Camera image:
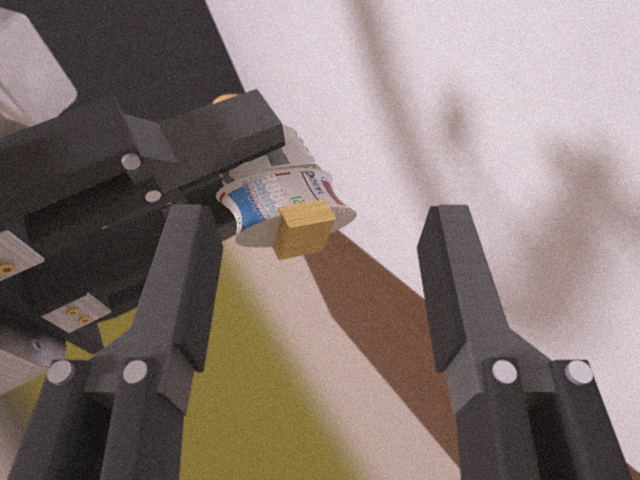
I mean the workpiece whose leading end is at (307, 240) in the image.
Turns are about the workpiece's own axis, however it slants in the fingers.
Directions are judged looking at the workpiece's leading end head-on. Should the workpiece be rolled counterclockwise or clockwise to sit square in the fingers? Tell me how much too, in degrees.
20 degrees counterclockwise
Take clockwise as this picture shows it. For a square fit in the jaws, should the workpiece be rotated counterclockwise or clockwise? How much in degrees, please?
20 degrees counterclockwise
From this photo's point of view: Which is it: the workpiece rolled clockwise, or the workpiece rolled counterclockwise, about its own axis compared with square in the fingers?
Clockwise
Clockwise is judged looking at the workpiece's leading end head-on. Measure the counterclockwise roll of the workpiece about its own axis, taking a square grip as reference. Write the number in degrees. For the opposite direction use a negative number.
-20
